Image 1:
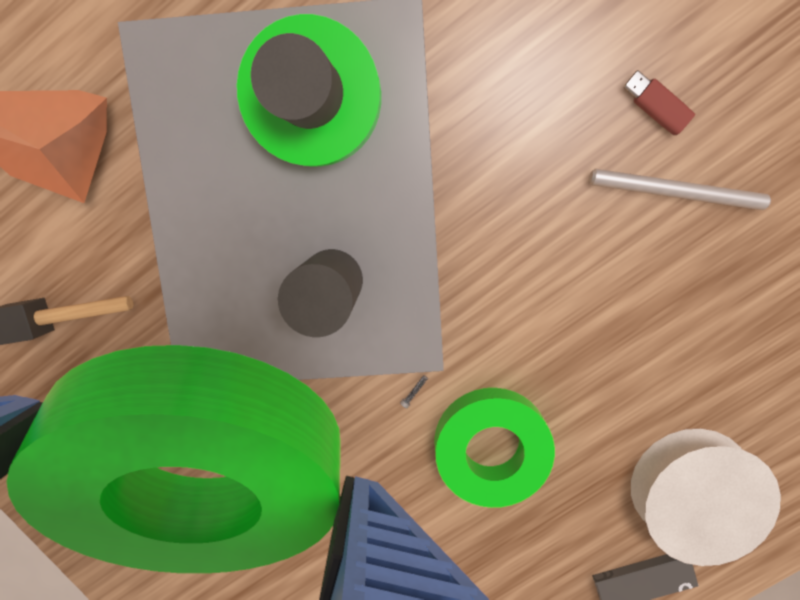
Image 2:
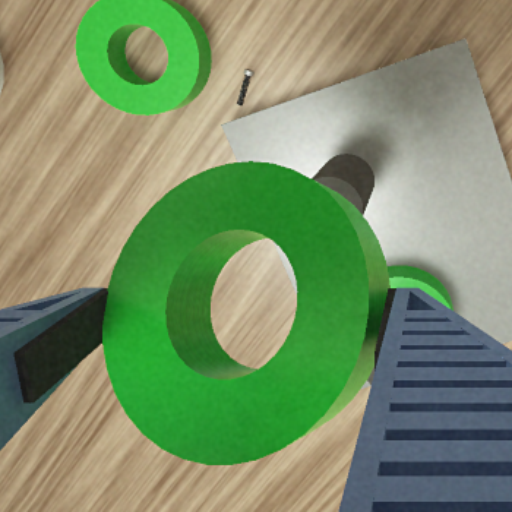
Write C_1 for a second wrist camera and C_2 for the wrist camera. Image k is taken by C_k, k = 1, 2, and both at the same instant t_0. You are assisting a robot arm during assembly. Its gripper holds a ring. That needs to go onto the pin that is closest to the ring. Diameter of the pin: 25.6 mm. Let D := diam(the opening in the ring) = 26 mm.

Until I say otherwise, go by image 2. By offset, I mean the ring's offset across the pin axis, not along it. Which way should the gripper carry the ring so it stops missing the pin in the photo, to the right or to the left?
It should carry it to the left.

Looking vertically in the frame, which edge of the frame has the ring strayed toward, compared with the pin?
The top edge

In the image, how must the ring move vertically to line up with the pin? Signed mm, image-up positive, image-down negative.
-8.9 mm

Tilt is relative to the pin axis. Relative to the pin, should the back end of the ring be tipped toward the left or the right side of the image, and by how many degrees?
Toward the right side, 12 degrees

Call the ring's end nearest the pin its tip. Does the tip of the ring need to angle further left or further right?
Further left

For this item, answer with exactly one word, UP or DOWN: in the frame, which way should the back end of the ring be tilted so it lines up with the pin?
DOWN
